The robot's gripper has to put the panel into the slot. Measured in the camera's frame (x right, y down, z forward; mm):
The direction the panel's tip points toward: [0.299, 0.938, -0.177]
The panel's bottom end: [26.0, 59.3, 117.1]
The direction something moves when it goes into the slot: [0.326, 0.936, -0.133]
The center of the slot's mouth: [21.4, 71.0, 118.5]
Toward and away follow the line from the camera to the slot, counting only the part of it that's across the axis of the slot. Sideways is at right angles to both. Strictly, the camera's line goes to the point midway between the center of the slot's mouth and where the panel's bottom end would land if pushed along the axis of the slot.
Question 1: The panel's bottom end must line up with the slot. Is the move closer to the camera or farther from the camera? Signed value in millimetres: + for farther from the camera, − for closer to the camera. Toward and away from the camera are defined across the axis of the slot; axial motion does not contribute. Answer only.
+3

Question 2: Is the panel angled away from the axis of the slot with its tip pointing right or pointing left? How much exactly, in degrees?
left, 1°

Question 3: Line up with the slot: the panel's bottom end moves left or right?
left

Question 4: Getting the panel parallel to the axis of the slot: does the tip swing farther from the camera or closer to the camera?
farther
